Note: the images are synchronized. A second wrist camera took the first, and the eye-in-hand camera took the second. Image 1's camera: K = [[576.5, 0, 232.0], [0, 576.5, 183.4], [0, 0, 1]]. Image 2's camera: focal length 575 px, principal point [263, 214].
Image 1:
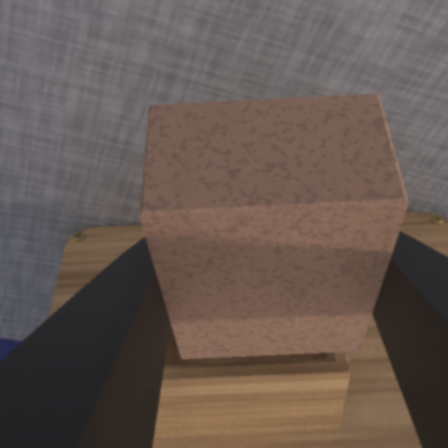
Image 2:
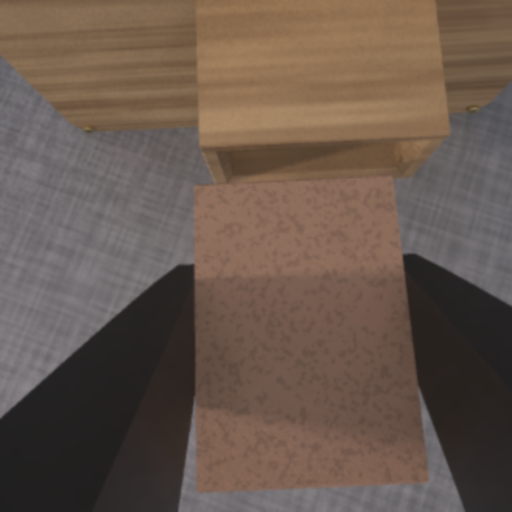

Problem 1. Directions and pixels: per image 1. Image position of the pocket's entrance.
[239, 313]

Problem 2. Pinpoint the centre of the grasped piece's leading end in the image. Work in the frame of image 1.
[266, 307]

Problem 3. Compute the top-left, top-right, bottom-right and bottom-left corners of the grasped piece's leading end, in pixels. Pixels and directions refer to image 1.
[186, 270], [341, 262], [356, 349], [184, 357]

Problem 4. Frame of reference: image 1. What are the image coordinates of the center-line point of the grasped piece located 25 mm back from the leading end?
[267, 261]

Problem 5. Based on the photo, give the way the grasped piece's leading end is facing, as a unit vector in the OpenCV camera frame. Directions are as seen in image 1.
[0.04, 0.62, 0.78]

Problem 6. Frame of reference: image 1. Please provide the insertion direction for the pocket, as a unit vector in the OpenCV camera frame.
[0.05, 0.70, 0.71]

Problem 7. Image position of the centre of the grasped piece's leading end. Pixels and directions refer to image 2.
[291, 198]

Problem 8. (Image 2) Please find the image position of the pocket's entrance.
[318, 164]

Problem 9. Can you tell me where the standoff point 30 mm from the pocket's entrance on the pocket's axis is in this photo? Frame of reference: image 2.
[326, 276]

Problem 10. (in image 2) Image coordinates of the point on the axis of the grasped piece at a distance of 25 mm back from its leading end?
[297, 294]

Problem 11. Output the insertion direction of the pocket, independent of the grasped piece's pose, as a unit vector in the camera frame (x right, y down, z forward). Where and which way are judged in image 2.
[-0.05, -0.98, 0.20]

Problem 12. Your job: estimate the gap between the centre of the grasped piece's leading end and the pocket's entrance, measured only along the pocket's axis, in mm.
10.0

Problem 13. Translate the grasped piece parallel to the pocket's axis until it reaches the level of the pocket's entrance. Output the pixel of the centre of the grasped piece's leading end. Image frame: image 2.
[289, 161]

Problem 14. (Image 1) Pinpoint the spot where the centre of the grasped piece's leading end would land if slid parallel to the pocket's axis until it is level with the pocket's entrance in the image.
[266, 326]

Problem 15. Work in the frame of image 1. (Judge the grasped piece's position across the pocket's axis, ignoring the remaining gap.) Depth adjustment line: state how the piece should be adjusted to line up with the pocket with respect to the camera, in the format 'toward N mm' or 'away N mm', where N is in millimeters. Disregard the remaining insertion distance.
away 4.6 mm

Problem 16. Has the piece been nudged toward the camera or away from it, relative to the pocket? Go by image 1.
Toward it

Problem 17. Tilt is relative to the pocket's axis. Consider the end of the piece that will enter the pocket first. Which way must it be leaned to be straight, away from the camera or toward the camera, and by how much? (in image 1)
Toward the camera, 6°

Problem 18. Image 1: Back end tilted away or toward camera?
toward

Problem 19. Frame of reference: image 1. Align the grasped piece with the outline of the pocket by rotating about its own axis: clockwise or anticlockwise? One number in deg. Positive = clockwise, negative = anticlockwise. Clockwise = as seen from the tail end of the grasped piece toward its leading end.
0

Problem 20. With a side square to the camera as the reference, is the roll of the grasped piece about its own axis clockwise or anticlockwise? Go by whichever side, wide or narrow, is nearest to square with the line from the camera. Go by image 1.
anticlockwise

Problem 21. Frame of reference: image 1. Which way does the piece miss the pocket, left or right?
right

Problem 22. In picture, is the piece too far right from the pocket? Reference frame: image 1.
Yes
